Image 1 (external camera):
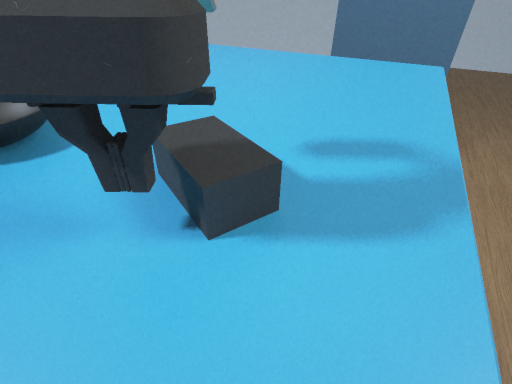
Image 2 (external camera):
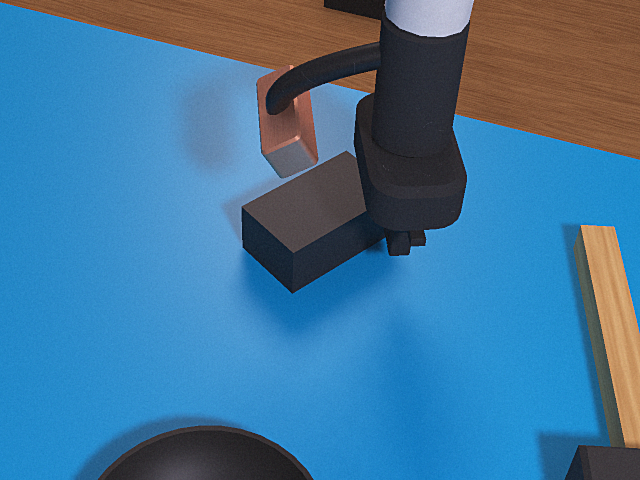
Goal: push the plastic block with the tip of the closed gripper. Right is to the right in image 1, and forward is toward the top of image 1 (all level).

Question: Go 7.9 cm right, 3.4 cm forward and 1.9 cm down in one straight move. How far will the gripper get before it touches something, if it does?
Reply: About 1.5 cm
